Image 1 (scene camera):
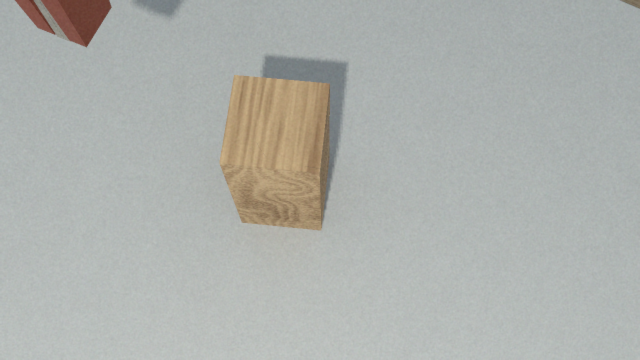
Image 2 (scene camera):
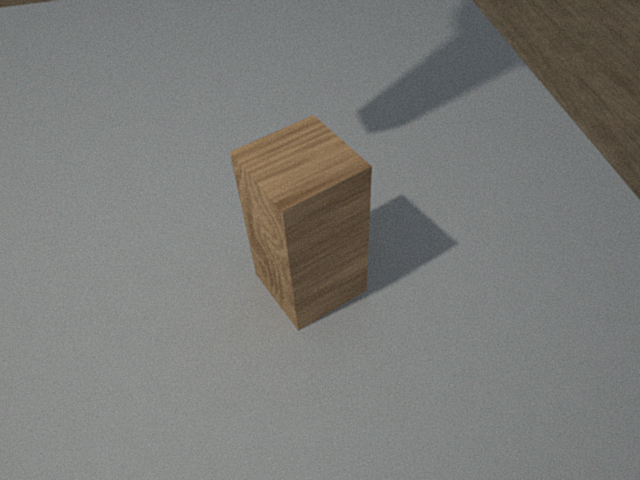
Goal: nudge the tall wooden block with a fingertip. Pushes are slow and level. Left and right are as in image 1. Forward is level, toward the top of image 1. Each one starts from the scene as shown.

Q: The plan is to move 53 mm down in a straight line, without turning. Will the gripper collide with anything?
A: No

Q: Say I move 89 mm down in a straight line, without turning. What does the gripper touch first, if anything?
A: Nothing
